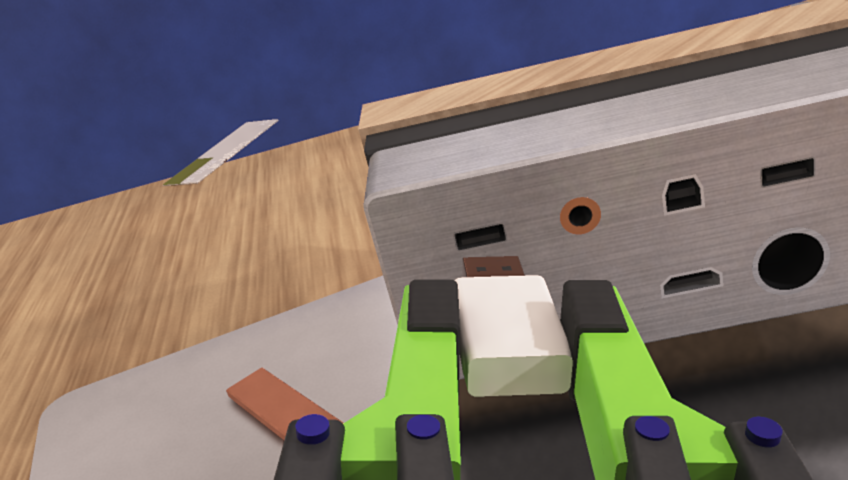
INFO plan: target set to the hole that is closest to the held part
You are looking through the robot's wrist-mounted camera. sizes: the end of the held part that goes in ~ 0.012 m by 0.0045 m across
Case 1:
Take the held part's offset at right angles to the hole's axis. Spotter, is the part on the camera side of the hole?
Yes
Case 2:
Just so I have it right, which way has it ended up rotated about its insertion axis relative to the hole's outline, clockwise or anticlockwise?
Clockwise
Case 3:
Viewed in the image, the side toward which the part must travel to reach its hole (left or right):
Left
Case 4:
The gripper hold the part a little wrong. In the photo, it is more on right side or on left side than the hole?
Right side
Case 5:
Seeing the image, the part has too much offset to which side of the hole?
The right
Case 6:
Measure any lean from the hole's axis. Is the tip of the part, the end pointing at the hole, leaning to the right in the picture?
No
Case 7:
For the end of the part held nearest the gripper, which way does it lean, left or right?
right
